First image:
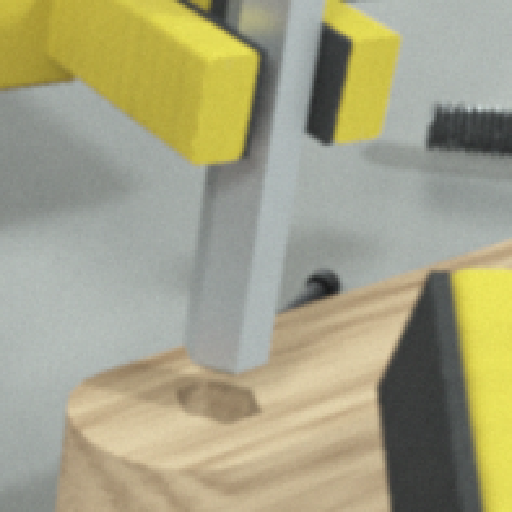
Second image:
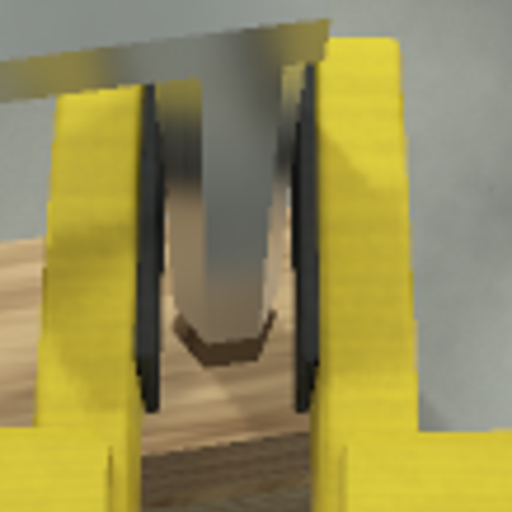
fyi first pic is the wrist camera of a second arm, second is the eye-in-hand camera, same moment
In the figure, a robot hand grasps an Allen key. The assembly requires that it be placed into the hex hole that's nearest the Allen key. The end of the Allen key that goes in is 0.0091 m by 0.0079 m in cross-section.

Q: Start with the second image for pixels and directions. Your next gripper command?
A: It's lined up and straight, so push it straight in.
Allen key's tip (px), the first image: (224, 357)
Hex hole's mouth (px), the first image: (218, 401)
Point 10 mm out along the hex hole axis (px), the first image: (231, 316)
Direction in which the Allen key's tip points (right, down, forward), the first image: [-0.05, 0.86, 0.51]
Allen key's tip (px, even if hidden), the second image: (225, 299)
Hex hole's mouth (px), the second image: (223, 320)
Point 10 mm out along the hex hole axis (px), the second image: (224, 281)
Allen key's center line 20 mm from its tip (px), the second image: (227, 208)
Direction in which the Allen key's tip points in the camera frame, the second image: [-0.03, 0.41, 0.91]
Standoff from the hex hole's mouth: 5.3 mm
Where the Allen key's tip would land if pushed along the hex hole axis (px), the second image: (225, 320)
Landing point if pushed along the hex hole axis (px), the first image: (217, 401)
